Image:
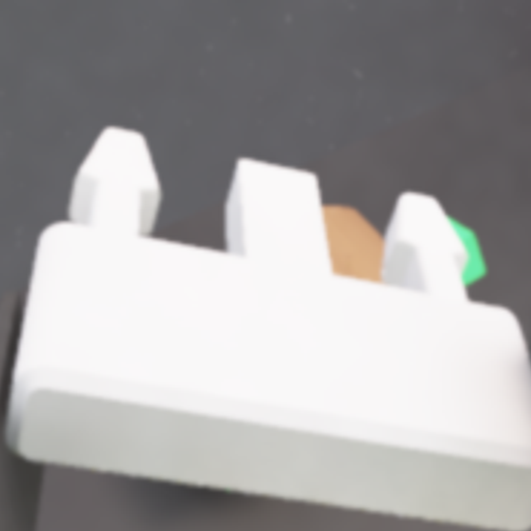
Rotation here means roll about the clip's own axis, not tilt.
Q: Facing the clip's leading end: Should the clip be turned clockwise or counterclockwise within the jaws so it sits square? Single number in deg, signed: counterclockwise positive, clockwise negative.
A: -17

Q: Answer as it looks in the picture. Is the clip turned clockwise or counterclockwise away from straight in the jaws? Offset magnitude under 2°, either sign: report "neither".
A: Clockwise

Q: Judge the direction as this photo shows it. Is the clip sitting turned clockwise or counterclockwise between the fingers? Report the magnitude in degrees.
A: 17° clockwise

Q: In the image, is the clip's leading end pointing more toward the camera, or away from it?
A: Away
